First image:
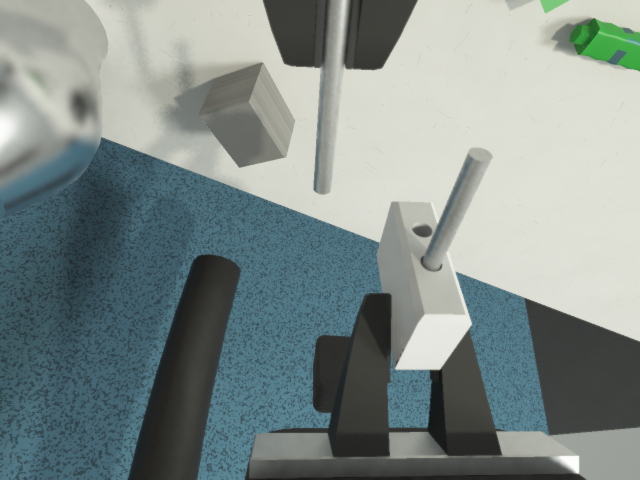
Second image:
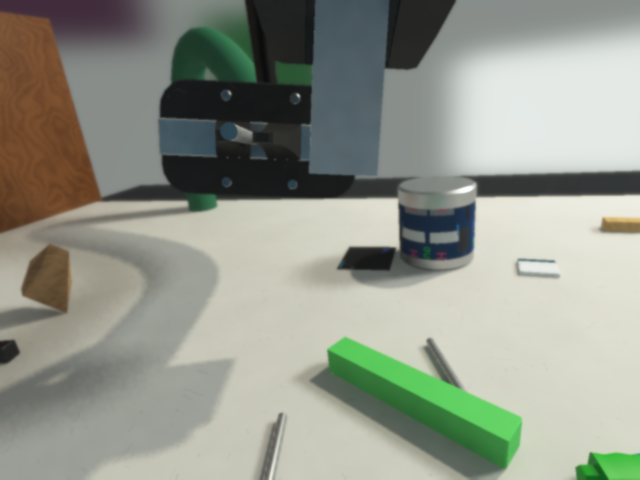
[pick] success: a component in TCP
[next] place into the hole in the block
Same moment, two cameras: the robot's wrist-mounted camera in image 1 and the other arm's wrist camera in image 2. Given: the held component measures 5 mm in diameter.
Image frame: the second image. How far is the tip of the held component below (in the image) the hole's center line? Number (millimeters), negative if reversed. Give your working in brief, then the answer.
Leading end at (229, 131), hole at (336, 118)
Gap along the axis ≈ 11.2 mm
Pushed straight in, it lands at (220, 128)
Its miss has a component of 10.4 px toward the bottom of the picture
Scale that way ≈ 3.9 px/mm
Offset = 10.4 / 3.9 = 2.7 mm
Final answer: 2.7
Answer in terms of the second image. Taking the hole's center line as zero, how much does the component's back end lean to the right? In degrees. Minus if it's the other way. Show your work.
Leading end at (229, 131)
50 mm back along its center line: (250, 138)
If it were straight, that would be at (252, 140)
The difference has a component of 1.7 px to the left
At about 2.41 px/mm, that's 1.7 / 2.41 = 0.7 mm
Its back end leans asin(0.7 / 50) = 1° that way, so its leading end points to the right
Final answer: -1
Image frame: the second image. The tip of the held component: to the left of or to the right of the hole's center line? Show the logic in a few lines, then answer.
Leading end at (229, 131), hole at (336, 118)
Gap along the axis ≈ 11.2 mm
Pushed straight in, it lands at (220, 128)
Its miss has a component of 116.3 px to the left
Scale that way ≈ 3.77 px/mm
Offset = 116.3 / 3.77 = 30.8 mm
Final answer: Left
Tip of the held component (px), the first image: (322, 188)
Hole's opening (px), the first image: (422, 229)
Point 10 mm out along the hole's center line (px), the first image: (431, 205)
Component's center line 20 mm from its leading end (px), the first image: (327, 125)
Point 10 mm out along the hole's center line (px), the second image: (334, 121)
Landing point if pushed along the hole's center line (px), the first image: (319, 217)
